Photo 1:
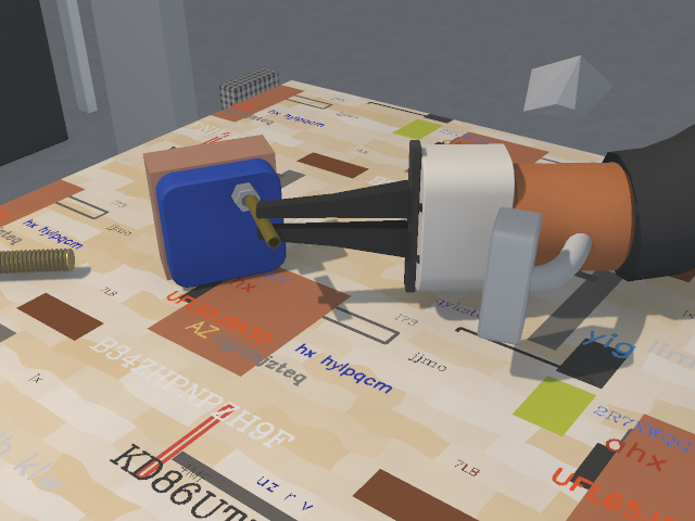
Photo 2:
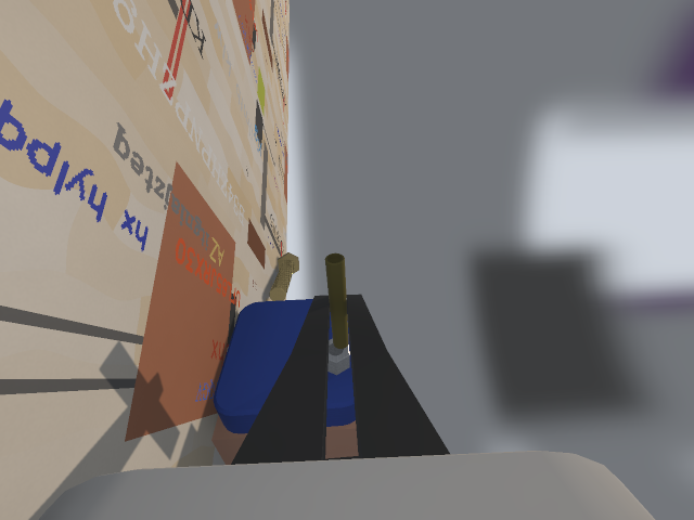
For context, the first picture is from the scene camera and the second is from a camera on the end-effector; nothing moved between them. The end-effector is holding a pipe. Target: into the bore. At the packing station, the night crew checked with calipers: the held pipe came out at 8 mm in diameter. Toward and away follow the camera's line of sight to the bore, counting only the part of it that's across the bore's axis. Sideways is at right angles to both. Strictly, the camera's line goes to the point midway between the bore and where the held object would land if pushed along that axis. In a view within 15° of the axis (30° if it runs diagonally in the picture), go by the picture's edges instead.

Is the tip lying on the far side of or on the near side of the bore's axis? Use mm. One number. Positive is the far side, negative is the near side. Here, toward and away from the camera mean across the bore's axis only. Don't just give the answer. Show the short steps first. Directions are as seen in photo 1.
Photo 1: tip at (251, 200), bore at (247, 200)
Photo 2: tip at (340, 342), bore at (335, 349)
Let g be the gap along the axis, d the offset away from photo 1's camera, and s the offset to the right in photo 1
s ≈ 2.0 mm
In photo 1 it looks 1.0 mm out along the axis: 0.48 g + 0.88 d = 1.0
In photo 2 it looks 3.1 mm out along the axis: 0.61 g - 0.29 d - 0.73 s = 3.1
Solving: g = 6.4 mm, d = -2.3 mm
Final answer: -2.3
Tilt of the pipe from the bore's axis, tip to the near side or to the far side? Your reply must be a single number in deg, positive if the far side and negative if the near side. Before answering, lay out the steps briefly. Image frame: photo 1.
If it were straight, the pipe would be seen about 29° from end-on
It's seen about 31° from end-on
Its rear end leans 31 - 29 = 2° to the far side, so its tip points to the near side
Final answer: -2
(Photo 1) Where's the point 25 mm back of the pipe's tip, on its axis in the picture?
(261, 219)
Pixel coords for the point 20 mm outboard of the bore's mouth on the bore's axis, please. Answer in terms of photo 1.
(255, 214)
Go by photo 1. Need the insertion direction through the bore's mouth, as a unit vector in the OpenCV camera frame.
[-0.32, -0.48, 0.82]
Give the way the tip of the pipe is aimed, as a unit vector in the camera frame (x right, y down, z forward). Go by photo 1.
[-0.33, -0.50, 0.80]
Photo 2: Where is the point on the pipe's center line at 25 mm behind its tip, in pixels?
(338, 307)
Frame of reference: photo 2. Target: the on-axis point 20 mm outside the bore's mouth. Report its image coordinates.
(334, 322)
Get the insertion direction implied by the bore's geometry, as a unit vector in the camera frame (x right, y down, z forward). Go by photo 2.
[0.00, 0.82, 0.58]
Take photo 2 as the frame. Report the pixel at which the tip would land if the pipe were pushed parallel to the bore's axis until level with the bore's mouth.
(341, 350)
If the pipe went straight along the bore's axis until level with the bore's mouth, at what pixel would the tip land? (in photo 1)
(249, 196)
